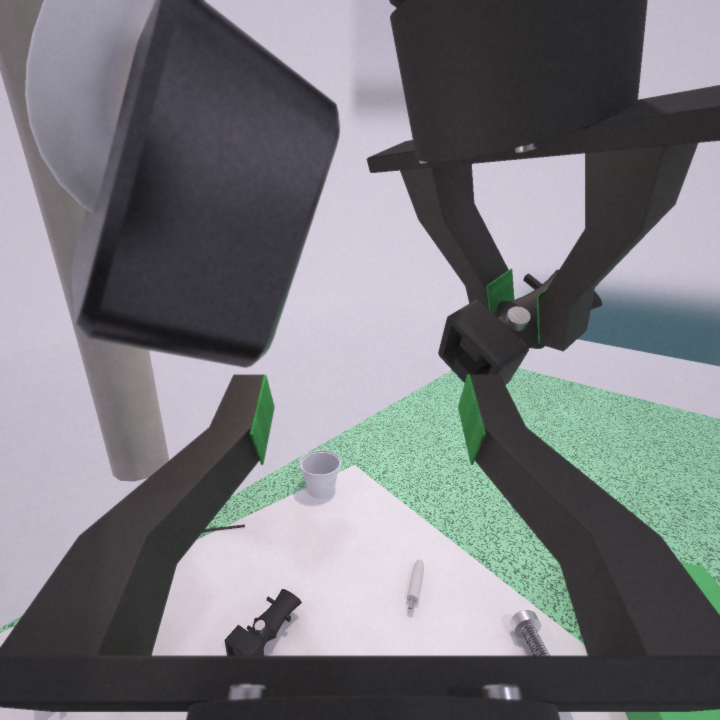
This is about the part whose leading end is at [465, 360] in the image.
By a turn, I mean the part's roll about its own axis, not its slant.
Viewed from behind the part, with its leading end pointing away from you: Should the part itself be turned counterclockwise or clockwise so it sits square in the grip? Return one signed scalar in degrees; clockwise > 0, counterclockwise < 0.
+27.5
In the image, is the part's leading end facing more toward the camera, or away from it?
toward
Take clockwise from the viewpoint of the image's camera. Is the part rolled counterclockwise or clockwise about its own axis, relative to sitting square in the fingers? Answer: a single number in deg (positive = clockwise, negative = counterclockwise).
+27.5
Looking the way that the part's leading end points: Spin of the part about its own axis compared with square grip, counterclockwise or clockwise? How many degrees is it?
27.5° counterclockwise
